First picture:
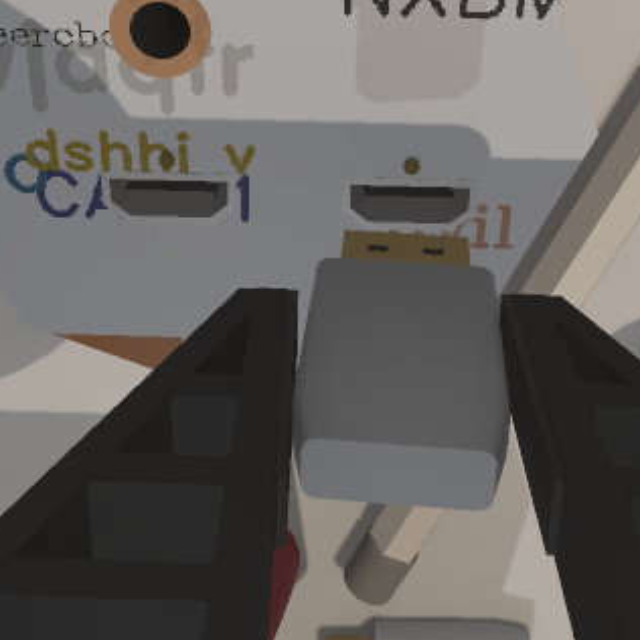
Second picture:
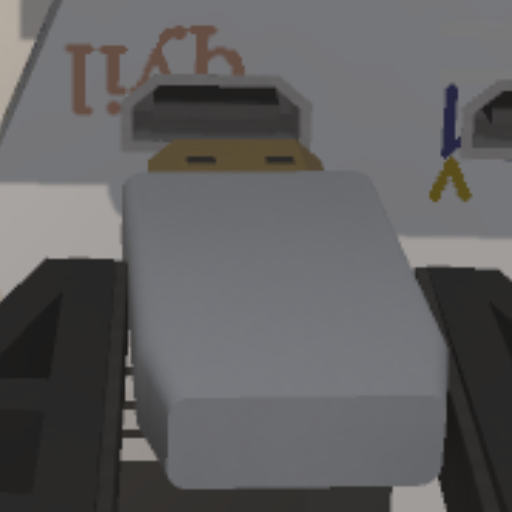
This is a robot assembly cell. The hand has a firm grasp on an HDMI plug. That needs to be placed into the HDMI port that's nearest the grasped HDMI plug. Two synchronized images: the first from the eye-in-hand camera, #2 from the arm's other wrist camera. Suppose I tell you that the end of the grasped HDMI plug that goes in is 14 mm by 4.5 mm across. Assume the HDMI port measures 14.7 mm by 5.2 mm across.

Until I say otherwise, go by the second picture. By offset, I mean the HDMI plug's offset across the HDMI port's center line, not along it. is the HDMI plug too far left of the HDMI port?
no
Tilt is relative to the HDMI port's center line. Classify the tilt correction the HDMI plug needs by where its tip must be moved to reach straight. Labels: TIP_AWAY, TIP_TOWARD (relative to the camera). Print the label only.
TIP_AWAY
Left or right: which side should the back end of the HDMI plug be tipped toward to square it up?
Left
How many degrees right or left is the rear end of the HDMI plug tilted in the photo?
3.1° right.
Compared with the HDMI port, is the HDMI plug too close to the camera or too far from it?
Too far
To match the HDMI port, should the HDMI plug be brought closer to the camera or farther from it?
Closer
